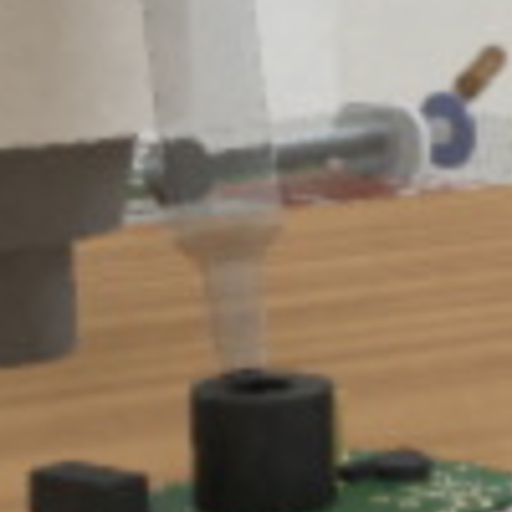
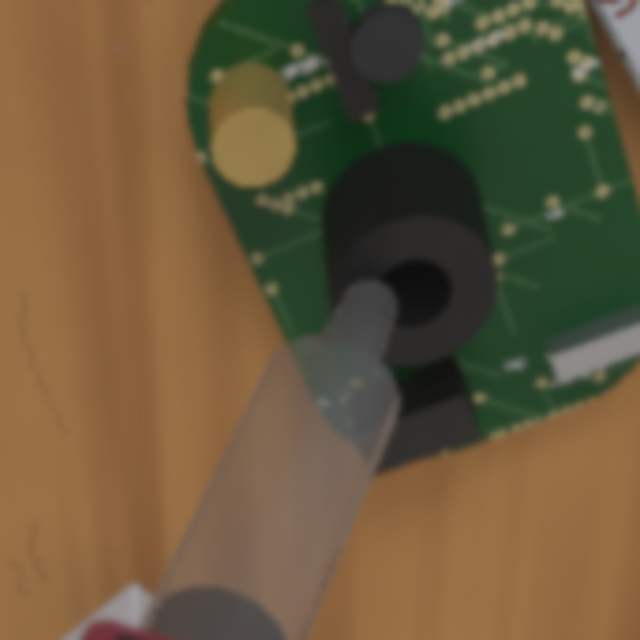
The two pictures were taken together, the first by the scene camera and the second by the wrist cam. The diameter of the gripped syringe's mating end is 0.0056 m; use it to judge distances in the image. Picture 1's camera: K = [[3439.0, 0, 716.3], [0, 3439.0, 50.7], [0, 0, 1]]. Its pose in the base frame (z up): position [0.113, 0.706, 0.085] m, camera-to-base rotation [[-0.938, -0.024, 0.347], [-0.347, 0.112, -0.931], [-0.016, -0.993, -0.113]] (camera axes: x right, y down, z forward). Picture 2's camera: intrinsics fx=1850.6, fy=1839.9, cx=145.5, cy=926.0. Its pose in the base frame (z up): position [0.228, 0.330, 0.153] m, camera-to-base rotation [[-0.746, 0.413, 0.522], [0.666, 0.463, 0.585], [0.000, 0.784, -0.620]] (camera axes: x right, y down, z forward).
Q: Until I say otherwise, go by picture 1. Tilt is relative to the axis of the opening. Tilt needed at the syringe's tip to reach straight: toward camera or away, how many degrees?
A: Away, 17°

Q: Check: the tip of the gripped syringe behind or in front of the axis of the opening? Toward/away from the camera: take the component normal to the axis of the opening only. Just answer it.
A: Behind

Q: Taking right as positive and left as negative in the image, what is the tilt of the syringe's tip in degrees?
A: 5°

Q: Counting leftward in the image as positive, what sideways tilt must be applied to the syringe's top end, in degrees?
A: -5°
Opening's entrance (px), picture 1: (261, 386)
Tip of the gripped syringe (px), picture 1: (243, 371)
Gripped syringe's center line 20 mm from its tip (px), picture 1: (218, 173)
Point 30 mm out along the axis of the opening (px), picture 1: (251, 82)
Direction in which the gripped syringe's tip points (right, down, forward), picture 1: [0.15, 0.97, -0.17]
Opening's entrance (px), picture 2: (413, 293)
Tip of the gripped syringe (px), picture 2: (370, 304)
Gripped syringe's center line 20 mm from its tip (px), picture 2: (309, 441)
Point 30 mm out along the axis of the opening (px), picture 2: (449, 524)
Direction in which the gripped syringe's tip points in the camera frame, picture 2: [0.31, -0.74, 0.60]
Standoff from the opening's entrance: 1 mm
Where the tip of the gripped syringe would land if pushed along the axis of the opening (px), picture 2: (370, 299)
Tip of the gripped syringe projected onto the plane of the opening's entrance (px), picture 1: (243, 380)
